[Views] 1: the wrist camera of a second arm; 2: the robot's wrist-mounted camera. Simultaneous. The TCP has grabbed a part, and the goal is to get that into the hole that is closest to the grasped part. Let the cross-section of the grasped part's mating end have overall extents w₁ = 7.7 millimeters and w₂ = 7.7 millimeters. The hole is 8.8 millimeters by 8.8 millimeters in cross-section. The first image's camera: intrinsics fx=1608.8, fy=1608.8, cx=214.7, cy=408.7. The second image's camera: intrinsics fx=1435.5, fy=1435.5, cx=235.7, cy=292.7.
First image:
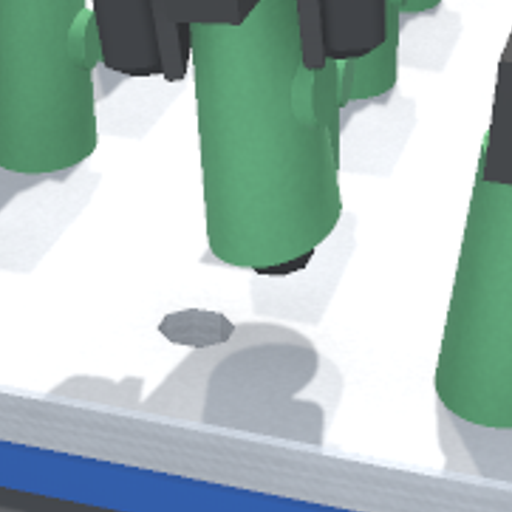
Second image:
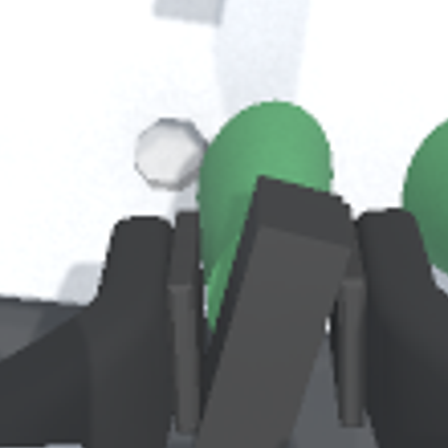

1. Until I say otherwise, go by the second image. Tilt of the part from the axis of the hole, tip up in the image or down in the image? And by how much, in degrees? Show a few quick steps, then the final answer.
Tip at [263, 170]
30 mm back along its center line: [267, 272]
If it were straight, that would be at [315, 239]
The difference has a component of 32.8 px down in the image
At about 10.07 px/mm, that's 32.8 / 10.07 = 3.3 mm
Its rear end leans asin(3.3 / 30) = 6° that way, so its tip points up in the image
Final answer: Up, 6°

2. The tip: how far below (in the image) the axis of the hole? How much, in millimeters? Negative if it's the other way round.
-0.1

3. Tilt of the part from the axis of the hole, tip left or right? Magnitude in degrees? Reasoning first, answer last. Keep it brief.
Tip at [263, 170]
30 mm back along its center line: [267, 272]
If it were straight, that would be at [315, 239]
The difference has a component of 47.3 px left
At about 10.32 px/mm, that's 47.3 / 10.32 = 4.6 mm
Its rear end leans asin(4.6 / 30) = 9° that way, so its tip points right
Final answer: Right, 9°

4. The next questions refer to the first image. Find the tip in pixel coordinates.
[279, 257]

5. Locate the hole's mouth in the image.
[196, 327]

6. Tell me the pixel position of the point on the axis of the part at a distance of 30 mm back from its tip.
[248, 19]

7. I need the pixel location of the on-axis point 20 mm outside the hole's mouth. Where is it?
[200, 176]

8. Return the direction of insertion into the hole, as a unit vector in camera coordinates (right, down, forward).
[-0.03, 0.84, 0.55]

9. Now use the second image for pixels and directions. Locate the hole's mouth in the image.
[171, 155]

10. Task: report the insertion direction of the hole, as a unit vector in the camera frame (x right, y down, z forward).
[-0.15, -0.30, 0.94]

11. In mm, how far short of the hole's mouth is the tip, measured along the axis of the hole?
10.4 mm

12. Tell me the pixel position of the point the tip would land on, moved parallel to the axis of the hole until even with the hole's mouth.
[249, 151]

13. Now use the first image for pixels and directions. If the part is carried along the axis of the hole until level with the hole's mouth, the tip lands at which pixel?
[275, 334]

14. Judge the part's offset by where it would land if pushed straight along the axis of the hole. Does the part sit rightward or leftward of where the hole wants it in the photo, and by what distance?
Rightward, 9.5 mm

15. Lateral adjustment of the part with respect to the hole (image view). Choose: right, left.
Left

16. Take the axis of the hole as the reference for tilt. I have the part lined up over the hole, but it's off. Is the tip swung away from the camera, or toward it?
Away from the camera.

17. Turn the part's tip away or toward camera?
toward
